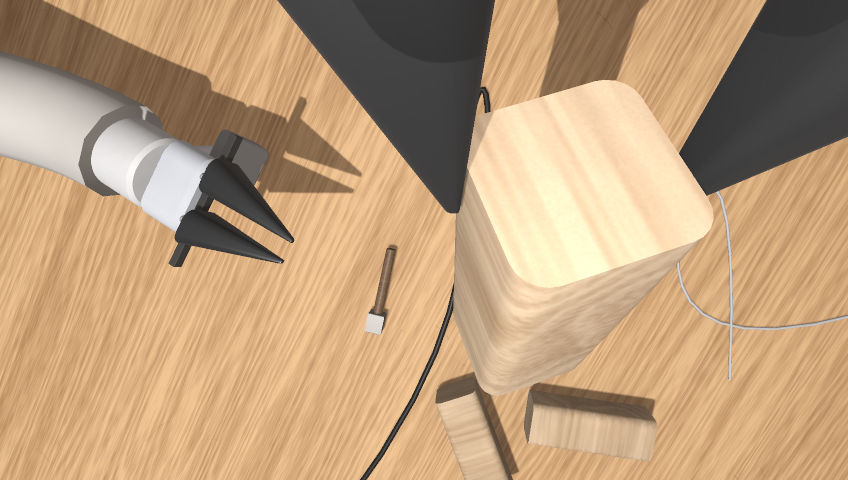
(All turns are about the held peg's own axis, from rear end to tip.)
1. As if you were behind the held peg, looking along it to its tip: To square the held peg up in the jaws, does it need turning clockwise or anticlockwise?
Clockwise
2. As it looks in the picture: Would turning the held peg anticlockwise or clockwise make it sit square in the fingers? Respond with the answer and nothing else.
Clockwise
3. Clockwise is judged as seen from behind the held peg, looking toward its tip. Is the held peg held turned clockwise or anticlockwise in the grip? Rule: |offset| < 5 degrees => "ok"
Anticlockwise
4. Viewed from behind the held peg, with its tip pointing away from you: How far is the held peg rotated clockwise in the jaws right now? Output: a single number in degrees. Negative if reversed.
-18
